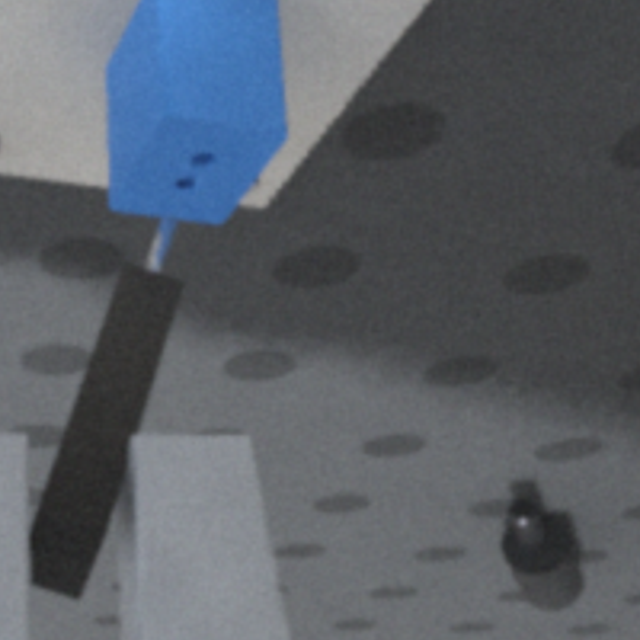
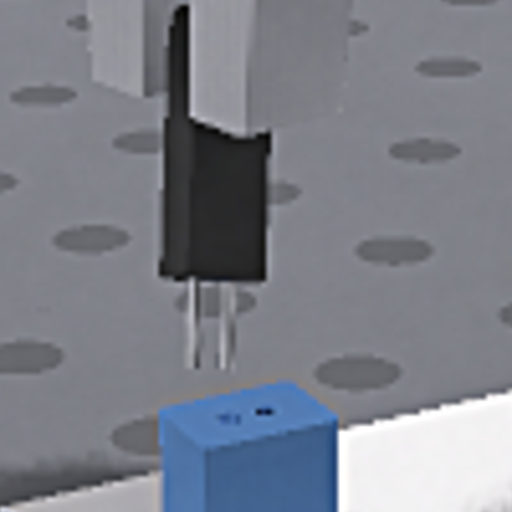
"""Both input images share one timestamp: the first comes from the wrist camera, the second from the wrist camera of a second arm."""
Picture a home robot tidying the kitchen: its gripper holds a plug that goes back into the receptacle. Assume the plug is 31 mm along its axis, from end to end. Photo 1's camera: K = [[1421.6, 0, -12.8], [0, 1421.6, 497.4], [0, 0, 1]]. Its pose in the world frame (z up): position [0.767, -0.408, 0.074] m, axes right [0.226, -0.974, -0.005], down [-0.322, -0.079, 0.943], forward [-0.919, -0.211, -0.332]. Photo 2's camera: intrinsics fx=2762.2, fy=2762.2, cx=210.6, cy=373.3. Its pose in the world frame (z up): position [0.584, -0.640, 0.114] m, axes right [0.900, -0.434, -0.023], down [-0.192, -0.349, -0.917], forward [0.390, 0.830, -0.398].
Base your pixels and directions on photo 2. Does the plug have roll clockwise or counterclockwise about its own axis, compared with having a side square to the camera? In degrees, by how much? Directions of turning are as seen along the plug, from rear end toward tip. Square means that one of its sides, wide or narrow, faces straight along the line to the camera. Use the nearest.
Unclear from this view: probably between 0° and 42° counterclockwise. I'd look again from closer, or from another side.

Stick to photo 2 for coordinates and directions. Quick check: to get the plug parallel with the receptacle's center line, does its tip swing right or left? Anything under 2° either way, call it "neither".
Right

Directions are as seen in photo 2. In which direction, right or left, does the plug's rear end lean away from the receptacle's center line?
Right

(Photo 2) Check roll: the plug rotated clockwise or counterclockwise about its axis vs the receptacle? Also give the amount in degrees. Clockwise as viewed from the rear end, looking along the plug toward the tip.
Counterclockwise, 7°

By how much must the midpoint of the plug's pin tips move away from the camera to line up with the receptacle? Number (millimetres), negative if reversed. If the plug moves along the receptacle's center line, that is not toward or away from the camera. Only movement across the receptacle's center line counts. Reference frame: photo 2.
-0.2

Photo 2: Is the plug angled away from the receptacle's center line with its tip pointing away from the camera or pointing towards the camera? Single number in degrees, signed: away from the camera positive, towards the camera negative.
-24

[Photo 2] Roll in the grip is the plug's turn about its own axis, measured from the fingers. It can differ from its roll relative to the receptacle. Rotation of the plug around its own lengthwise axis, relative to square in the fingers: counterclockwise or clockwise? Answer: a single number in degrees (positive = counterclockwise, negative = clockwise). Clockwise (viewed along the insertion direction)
-8
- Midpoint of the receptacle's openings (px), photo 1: (195, 173)
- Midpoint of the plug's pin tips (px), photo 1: (164, 239)
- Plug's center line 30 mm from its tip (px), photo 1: (62, 547)
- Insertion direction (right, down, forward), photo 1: [0.00, -0.94, 0.33]
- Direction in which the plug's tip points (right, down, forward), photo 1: [0.29, -0.76, 0.59]
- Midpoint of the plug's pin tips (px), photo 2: (209, 369)
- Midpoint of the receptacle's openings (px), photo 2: (248, 413)
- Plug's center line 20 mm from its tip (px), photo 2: (217, 137)
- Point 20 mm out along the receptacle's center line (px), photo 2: (244, 196)
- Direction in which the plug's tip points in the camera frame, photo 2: [-0.04, 1.00, -0.01]
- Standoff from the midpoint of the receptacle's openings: 4.2 mm
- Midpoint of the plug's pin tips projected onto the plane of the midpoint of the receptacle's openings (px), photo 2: (210, 414)
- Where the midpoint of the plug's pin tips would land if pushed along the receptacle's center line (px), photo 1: (162, 190)
